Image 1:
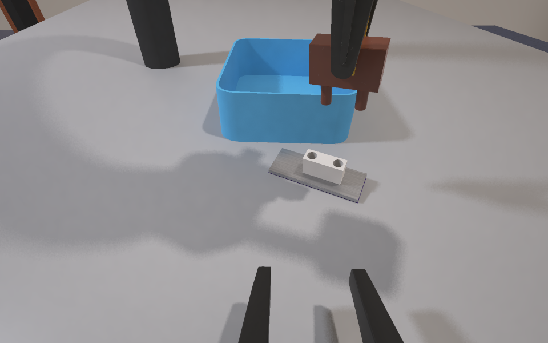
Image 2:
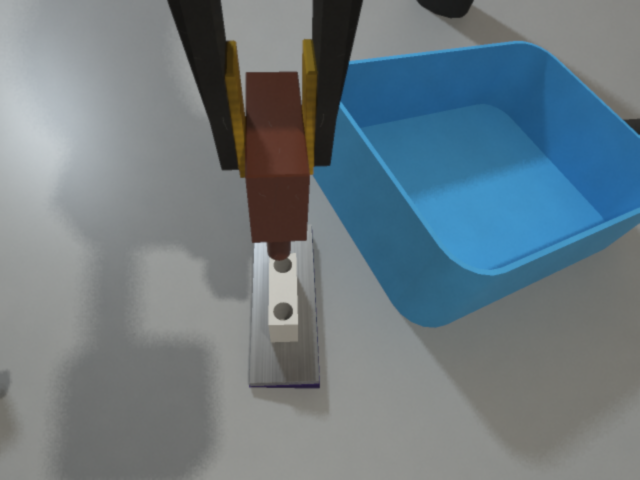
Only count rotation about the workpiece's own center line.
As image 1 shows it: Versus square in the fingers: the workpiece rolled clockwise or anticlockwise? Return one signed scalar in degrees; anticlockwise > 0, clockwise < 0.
0
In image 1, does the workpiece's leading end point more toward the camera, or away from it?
away
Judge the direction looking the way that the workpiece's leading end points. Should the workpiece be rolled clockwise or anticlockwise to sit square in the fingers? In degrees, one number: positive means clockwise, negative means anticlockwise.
0
